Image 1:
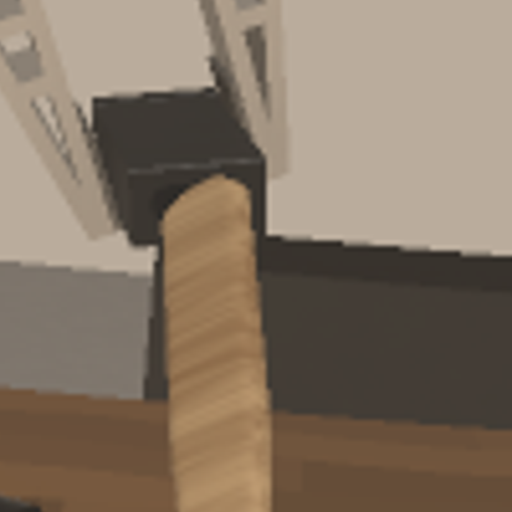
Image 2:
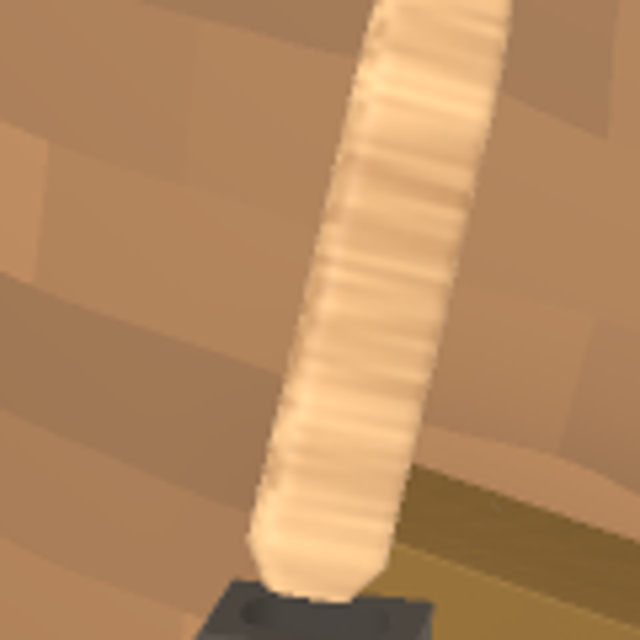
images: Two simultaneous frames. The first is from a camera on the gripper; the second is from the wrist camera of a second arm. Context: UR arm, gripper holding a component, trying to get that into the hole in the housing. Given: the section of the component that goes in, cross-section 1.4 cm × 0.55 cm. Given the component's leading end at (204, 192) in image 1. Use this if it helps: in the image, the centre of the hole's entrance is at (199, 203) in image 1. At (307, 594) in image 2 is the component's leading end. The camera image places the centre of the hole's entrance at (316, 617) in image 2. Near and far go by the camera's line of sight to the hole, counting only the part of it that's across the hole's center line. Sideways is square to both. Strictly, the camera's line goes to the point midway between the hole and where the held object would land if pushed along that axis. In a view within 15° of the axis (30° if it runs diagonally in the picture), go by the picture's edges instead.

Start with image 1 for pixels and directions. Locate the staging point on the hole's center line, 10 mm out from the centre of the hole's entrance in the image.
(212, 226)

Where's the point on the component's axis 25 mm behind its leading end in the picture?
(211, 303)

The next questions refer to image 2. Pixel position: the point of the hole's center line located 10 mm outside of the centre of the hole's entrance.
(316, 525)

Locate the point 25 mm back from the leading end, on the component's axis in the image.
(367, 341)

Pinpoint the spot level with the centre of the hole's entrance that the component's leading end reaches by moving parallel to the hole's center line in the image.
(307, 631)

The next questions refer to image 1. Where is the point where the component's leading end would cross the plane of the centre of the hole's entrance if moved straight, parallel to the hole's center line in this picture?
(199, 184)

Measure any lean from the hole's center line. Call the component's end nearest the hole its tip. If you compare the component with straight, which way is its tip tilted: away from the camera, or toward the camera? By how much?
Toward the camera, 12 degrees

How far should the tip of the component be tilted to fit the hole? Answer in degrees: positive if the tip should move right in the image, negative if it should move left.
-16°

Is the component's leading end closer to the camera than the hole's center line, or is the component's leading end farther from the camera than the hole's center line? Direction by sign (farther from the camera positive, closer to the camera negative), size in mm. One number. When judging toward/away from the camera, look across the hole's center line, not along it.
-2.8

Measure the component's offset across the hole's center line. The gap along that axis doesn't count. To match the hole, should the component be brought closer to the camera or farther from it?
Farther

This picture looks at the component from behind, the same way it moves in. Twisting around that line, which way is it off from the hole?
Counterclockwise.

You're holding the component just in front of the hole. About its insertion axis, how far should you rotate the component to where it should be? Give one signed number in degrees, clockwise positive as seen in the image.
+32°
